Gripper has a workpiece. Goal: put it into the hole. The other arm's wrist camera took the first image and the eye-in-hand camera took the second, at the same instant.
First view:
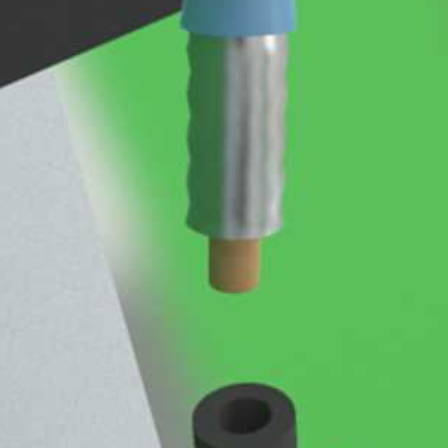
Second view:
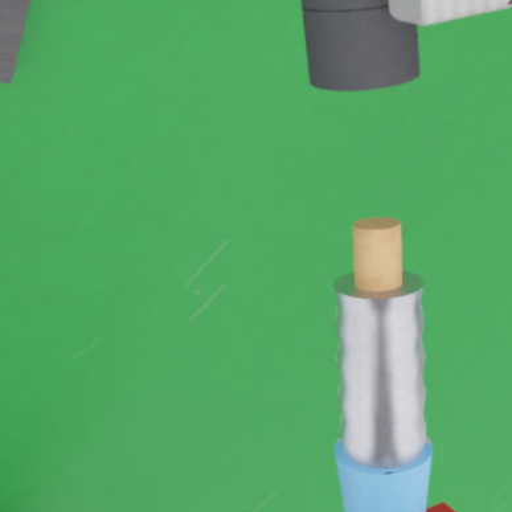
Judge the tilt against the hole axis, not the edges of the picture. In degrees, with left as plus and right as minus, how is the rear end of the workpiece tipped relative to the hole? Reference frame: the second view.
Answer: +3°
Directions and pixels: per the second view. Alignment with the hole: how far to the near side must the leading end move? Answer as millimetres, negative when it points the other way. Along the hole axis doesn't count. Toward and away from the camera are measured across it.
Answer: 0
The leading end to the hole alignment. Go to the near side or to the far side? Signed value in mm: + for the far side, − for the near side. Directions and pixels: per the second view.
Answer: 0
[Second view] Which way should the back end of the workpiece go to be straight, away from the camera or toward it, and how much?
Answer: Away from the camera, 7 degrees.
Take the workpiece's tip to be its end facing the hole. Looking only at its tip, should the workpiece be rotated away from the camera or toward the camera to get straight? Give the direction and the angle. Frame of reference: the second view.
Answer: Toward the camera, 7°
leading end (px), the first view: [233, 283]
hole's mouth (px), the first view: [243, 415]
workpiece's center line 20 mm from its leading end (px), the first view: [236, 143]
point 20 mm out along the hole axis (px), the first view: [234, 294]
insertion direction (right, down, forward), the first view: [0.06, 0.95, 0.32]
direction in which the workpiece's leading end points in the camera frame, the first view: [-0.02, 0.98, 0.22]
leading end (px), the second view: [376, 223]
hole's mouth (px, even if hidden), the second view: [364, 77]
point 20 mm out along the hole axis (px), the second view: [376, 212]
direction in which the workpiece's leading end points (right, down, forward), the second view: [-0.03, -0.97, -0.22]
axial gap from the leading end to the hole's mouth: 22 mm
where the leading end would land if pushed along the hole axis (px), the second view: [364, 77]
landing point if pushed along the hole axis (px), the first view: [243, 414]
